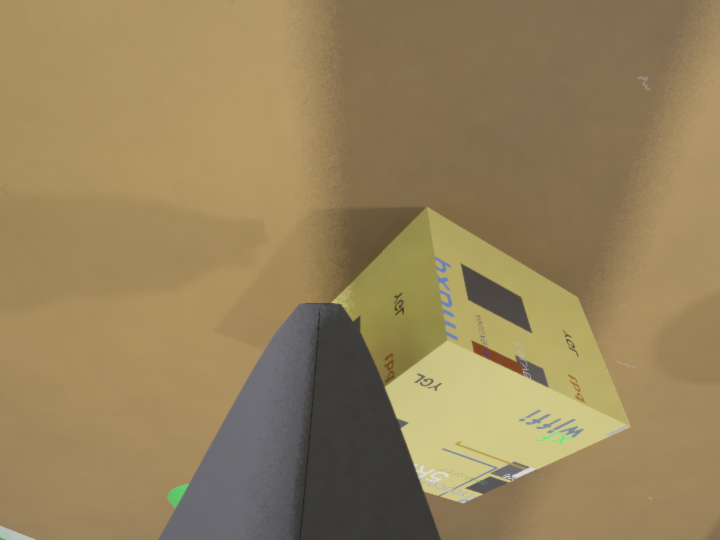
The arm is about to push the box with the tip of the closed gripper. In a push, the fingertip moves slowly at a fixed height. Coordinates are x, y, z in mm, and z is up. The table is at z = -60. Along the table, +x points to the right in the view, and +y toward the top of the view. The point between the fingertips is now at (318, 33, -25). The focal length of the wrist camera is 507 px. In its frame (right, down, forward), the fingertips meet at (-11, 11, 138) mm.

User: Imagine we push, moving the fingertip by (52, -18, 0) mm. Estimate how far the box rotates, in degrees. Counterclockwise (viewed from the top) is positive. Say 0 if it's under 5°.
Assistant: -42

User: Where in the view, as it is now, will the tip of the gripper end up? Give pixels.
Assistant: (499, 350)

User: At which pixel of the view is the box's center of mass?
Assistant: (446, 369)

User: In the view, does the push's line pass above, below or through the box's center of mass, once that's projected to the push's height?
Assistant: Above it

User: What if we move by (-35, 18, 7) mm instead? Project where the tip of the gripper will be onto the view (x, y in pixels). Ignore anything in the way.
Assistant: (169, 285)

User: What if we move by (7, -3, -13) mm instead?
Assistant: (347, 284)

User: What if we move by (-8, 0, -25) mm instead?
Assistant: (300, 249)

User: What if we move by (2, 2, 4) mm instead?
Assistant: (329, 318)
